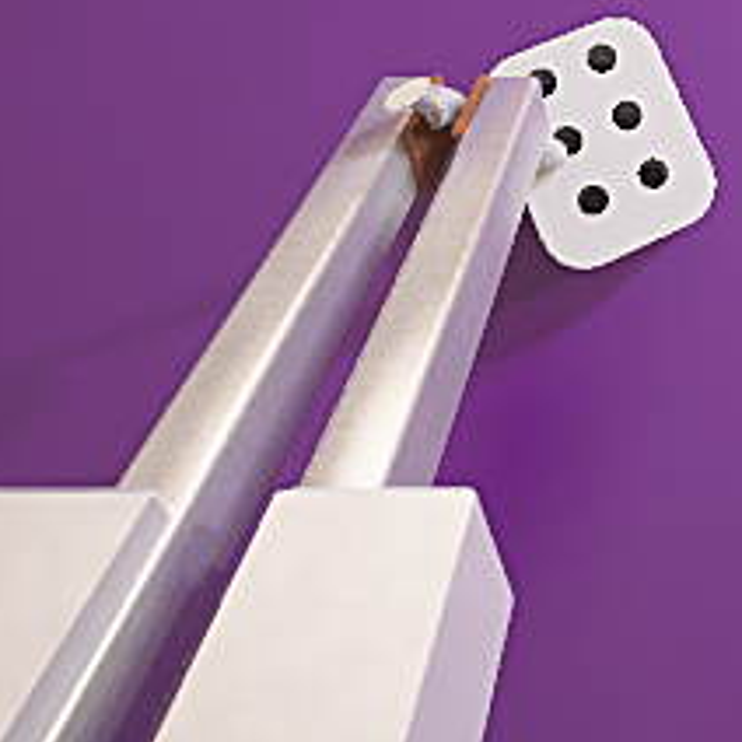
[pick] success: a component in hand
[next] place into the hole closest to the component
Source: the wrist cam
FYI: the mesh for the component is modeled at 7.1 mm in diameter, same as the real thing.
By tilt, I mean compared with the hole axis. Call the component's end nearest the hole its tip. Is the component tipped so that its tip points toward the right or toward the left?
Its tip points toward the right.
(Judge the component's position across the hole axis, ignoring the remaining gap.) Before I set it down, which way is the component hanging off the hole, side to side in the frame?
Left
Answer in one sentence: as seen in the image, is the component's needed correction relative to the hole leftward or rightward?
Its needed correction is rightward.
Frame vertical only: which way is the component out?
Toward the bottom
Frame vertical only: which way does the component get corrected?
Toward the top
